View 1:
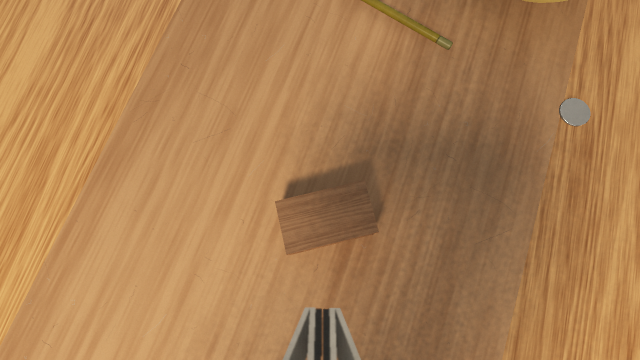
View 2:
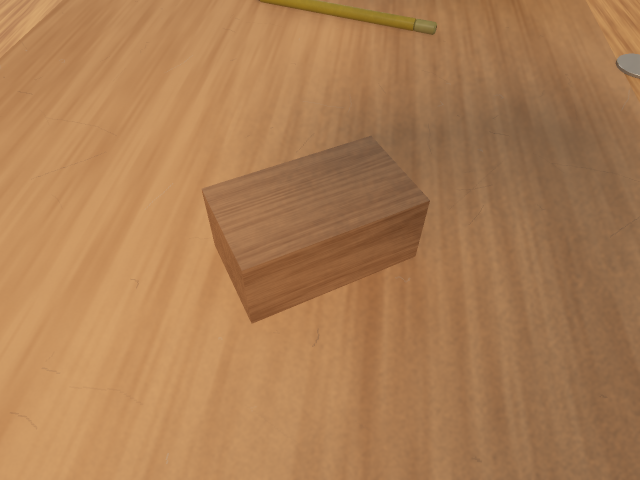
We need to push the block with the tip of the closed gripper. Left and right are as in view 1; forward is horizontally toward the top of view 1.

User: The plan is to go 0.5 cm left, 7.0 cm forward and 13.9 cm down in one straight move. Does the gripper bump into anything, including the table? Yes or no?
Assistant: Yes
